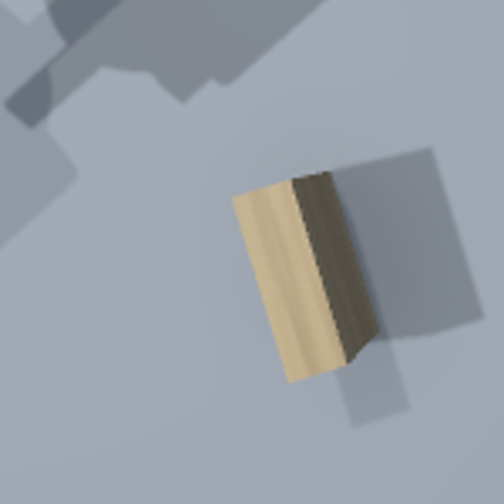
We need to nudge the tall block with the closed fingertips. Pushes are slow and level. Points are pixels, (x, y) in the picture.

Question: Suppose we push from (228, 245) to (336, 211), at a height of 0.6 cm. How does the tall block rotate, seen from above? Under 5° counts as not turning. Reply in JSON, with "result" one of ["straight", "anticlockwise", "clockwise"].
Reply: {"result": "clockwise"}
